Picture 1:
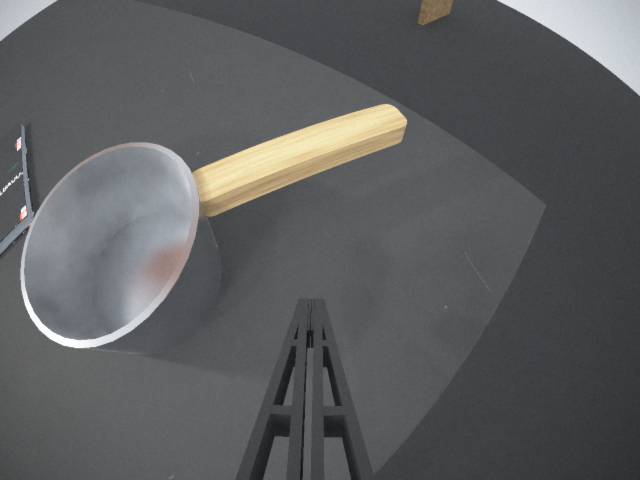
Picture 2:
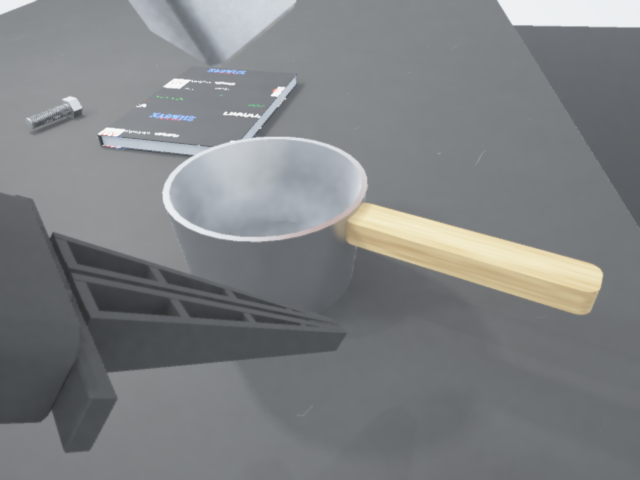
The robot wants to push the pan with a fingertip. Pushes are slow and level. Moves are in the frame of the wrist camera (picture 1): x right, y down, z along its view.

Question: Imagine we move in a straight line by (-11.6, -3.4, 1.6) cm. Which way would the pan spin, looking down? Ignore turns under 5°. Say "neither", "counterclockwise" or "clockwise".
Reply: neither

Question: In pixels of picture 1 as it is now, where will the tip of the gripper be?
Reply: (106, 230)

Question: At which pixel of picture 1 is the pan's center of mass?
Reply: (141, 255)

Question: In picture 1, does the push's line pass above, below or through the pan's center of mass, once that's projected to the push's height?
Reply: Through it

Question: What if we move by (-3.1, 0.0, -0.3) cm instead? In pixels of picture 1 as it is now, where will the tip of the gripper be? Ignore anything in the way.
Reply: (238, 307)

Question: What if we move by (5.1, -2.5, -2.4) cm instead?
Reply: (449, 249)
